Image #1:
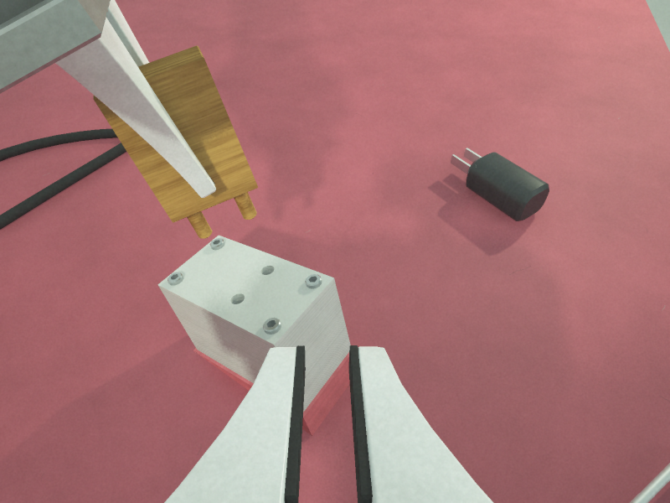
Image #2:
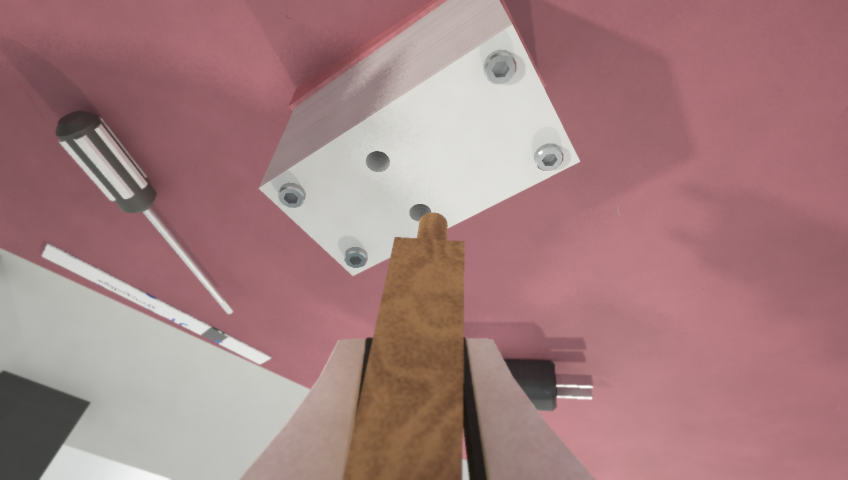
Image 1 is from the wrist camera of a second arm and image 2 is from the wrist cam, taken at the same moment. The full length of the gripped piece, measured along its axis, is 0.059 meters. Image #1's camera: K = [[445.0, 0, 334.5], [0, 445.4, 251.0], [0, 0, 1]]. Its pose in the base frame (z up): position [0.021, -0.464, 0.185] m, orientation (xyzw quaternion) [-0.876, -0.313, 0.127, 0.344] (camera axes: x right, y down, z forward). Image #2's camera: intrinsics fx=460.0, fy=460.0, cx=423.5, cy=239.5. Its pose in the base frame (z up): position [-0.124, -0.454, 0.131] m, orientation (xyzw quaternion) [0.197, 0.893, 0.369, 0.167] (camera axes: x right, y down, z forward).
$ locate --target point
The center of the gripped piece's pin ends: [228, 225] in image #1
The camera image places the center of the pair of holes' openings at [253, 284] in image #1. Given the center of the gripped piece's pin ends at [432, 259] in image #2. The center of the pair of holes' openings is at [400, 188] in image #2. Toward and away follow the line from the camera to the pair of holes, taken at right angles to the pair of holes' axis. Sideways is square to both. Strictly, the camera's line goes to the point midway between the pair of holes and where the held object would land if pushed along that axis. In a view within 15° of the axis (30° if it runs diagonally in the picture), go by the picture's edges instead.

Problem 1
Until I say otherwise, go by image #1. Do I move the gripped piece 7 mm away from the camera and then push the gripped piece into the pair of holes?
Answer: No. That move goes the wrong way. Swing the gripped piece's rear end 4° right and 5° away from the camera, pivoting on its leading end. Twist it 34° counterclockwise, as seen from its rear end. Move the gripped piece 7 mm towards the camera. Then guide it straight in.
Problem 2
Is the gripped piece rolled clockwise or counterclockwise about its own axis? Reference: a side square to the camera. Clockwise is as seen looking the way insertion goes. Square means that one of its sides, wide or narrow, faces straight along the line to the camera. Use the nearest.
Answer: clockwise
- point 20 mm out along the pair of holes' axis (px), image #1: [236, 244]
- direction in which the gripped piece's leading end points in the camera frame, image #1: [0.20, 0.67, 0.71]
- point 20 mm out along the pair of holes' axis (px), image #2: [397, 244]
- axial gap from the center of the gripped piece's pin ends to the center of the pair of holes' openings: 25 mm
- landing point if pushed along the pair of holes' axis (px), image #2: [428, 187]
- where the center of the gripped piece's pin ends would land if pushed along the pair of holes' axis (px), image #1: [248, 274]
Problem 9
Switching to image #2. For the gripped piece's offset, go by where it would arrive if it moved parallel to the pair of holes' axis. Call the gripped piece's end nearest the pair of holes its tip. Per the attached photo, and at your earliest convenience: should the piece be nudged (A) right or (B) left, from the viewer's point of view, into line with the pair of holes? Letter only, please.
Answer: B
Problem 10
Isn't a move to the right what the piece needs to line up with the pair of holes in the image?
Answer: No
